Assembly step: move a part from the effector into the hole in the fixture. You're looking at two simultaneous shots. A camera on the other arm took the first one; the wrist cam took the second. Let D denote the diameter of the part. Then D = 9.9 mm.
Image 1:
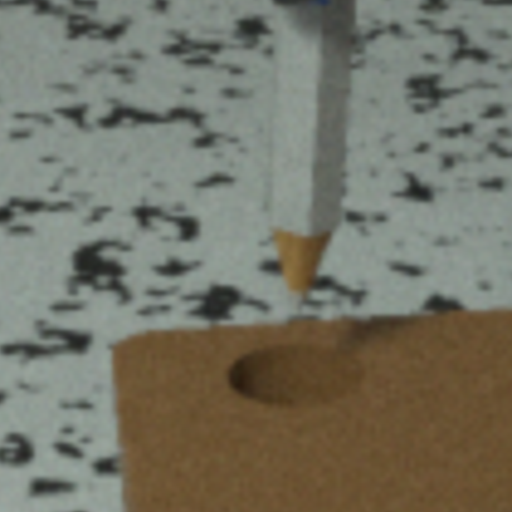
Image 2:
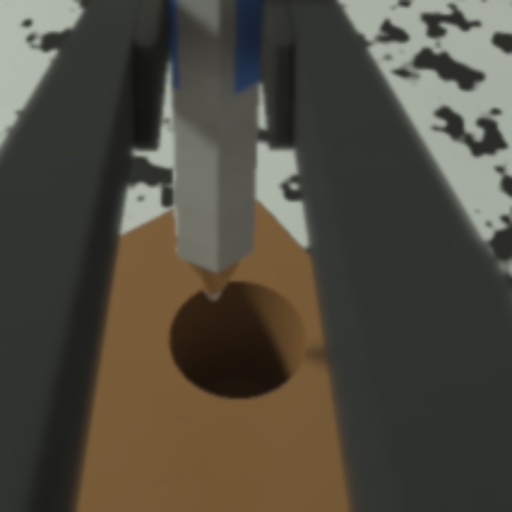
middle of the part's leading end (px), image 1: (297, 310)
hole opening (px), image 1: (295, 375)
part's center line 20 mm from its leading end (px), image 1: (306, 161)
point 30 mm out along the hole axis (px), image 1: (289, 152)
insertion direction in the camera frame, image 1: [-0.06, 0.81, 0.58]
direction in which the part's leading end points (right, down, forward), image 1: [-0.14, 0.79, 0.60]
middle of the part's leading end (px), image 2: (213, 297)
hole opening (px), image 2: (237, 337)
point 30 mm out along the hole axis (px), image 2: (242, 174)
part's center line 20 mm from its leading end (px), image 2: (213, 196)
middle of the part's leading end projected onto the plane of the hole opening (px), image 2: (213, 351)
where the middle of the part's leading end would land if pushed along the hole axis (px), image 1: (299, 388)

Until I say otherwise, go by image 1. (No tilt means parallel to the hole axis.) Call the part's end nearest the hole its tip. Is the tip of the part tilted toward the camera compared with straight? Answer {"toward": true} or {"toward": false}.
{"toward": false}

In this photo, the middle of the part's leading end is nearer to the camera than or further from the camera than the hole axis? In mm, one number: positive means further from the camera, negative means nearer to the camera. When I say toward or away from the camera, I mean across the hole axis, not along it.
-3.7

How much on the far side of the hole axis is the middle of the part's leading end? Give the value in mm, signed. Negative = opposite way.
-3.7
